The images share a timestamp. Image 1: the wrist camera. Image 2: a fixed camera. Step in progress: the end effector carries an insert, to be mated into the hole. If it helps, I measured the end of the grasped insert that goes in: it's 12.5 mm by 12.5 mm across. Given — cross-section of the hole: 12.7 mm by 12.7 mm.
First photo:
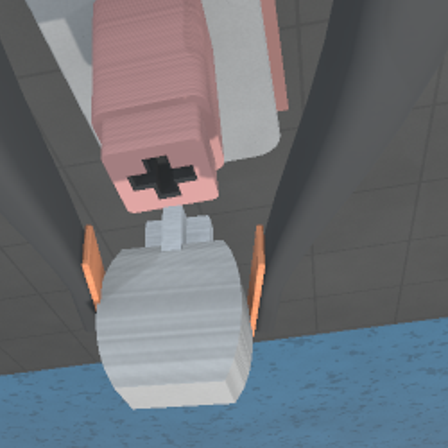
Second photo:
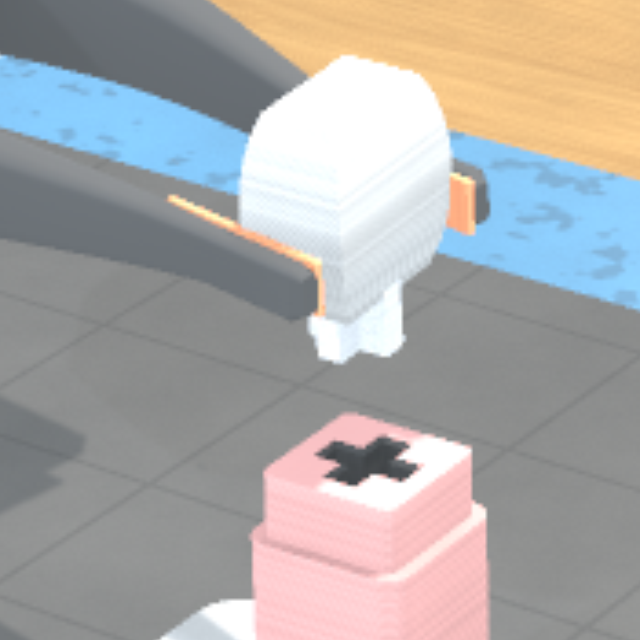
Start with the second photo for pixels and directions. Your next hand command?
Swing the insert's rear end 2° right and 3° to the far side, pivoting on its tip. Move the insert 1.2 mm right and 5.5 mm to the near side. Then slide it straight in.
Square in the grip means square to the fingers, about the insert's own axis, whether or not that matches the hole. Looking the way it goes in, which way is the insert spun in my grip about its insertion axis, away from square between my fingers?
Counterclockwise
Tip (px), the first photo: [179, 223]
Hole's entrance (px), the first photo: [162, 178]
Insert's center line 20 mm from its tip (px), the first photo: [177, 316]
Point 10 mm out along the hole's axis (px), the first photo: [164, 217]
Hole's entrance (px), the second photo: [368, 460]
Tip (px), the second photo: [356, 340]
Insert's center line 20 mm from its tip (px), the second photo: [347, 202]
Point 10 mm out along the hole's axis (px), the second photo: [366, 392]
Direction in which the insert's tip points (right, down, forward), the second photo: [0.04, 0.78, 0.63]
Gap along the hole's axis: 14.7 mm
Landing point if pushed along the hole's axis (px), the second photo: [358, 441]
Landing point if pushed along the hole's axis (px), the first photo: [175, 163]
